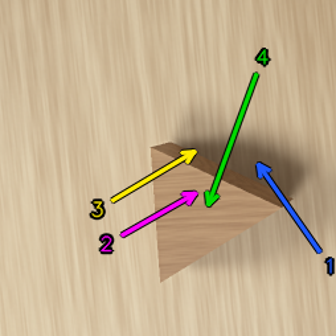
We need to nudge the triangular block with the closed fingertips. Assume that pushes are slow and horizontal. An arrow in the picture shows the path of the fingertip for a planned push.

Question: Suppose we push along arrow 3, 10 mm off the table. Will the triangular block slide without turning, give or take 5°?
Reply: No.

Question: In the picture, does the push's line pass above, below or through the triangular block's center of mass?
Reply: Above it

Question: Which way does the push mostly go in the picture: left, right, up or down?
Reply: right
